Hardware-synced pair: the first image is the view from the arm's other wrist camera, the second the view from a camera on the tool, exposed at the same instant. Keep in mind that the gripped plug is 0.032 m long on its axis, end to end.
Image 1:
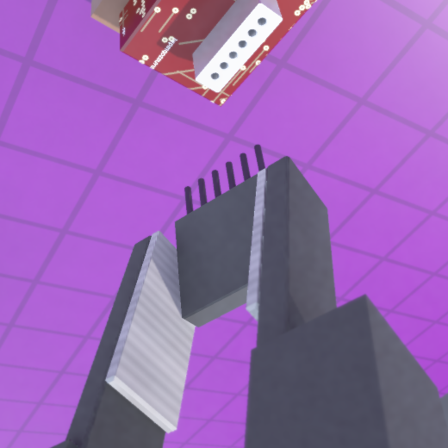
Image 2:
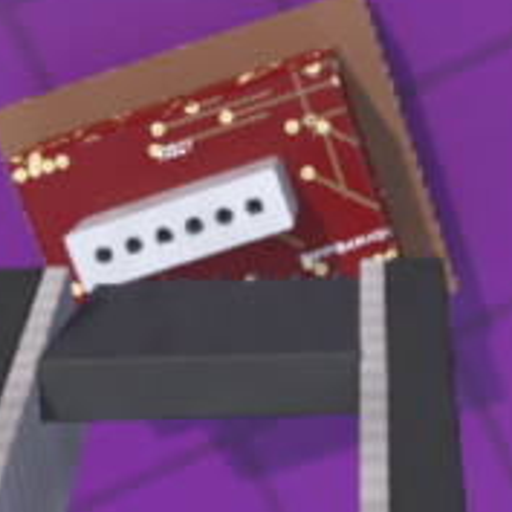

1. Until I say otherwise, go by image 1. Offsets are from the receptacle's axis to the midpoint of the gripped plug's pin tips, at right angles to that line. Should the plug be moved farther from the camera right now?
No
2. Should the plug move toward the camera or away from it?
toward
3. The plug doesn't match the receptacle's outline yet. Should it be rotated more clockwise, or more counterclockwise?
It should be rotated more counterclockwise.
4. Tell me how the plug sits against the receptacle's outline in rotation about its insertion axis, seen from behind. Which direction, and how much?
Clockwise, 16.7 degrees
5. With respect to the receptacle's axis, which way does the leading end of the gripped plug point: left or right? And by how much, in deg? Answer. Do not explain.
Right, 0.1°
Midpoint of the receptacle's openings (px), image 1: x=237, y=50
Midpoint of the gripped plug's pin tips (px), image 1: x=221, y=168
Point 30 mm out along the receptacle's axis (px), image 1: x=256, y=136
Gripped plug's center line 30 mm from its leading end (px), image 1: x=240, y=288
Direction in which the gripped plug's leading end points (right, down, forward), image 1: [-0.19, -0.75, 0.64]
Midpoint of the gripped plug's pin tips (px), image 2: x=241, y=281
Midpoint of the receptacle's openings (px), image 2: x=178, y=231
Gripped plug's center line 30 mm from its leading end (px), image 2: x=202, y=380
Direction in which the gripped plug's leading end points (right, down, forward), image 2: [-0.01, -0.26, 0.97]
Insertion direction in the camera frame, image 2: [-0.01, -0.26, 0.97]
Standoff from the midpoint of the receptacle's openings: 31.0 mm
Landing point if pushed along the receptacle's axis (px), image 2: x=266, y=215
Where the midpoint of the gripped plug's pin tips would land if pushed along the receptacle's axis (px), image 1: x=207, y=76
